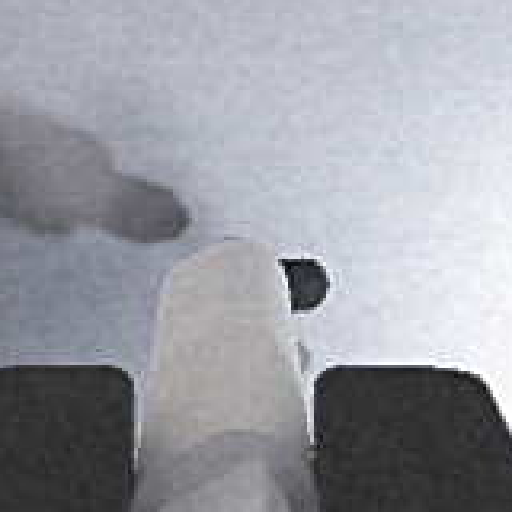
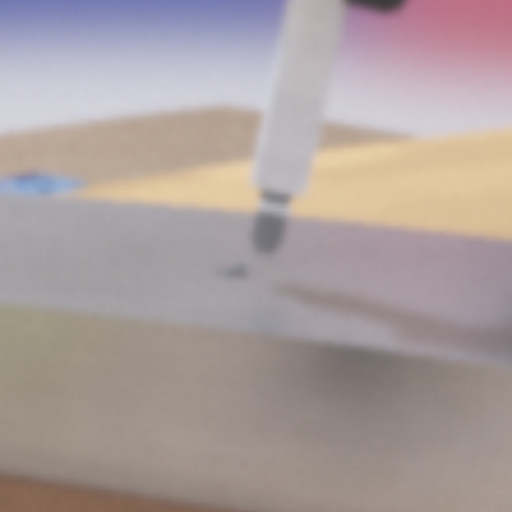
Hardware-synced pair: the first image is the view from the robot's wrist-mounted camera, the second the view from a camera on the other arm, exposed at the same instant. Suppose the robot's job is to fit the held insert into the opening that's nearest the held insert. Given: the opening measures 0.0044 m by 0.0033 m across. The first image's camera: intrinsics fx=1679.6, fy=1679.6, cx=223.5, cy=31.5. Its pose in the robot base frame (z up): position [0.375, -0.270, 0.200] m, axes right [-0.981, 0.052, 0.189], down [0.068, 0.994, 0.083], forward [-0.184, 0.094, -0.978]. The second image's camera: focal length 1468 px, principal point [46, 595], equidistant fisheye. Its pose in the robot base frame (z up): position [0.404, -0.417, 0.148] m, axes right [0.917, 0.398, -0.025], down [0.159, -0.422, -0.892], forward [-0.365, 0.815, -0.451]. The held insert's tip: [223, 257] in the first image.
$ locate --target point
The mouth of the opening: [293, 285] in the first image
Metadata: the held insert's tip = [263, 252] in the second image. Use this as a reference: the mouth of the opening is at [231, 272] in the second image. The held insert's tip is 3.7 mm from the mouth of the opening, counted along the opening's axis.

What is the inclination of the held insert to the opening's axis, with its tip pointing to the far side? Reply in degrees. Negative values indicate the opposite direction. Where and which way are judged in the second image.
2

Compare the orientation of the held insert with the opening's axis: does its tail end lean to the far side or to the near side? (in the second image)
Near side

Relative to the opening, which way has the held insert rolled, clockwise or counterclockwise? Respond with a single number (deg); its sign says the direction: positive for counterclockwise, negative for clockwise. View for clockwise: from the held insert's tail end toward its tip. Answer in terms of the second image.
29

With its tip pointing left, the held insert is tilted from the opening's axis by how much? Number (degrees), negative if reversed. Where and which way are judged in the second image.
11

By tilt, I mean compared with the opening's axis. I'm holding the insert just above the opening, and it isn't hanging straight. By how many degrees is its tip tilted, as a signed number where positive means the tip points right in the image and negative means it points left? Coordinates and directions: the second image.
-11°

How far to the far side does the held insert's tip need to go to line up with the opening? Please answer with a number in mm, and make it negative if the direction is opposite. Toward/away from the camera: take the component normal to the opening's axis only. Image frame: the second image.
4.2

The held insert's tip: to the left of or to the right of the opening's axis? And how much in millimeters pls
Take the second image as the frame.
3.9 mm right

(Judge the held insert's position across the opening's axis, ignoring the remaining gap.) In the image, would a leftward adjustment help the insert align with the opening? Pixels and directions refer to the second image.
Yes
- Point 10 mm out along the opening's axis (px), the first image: [335, 328]
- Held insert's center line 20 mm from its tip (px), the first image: [223, 364]
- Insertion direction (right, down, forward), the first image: [-0.19, -0.08, 0.98]
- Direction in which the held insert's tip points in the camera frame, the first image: [0.00, -0.11, 0.99]
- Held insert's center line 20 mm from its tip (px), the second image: [298, 94]
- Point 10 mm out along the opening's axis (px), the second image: [233, 194]
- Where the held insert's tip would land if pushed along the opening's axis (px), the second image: [263, 282]
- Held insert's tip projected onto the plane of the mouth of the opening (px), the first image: [212, 244]
